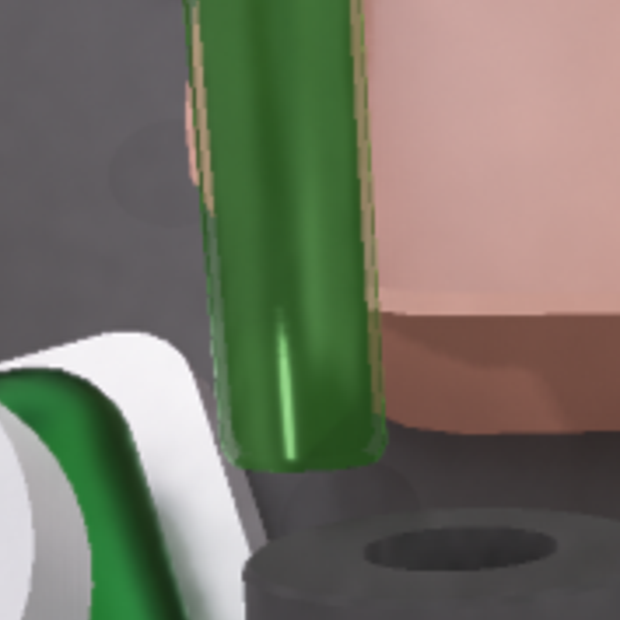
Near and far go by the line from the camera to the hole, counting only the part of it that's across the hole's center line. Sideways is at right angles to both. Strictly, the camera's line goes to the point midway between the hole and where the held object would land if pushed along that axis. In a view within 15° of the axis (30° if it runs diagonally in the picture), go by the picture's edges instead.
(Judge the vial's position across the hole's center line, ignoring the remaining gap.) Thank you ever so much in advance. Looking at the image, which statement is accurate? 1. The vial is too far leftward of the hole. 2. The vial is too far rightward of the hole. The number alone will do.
1

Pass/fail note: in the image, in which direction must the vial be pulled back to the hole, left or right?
Right

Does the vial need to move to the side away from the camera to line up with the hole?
No

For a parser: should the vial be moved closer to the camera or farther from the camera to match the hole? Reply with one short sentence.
It should be moved closer to the camera.

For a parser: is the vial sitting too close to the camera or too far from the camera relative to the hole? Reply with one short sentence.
It is too far from the camera.
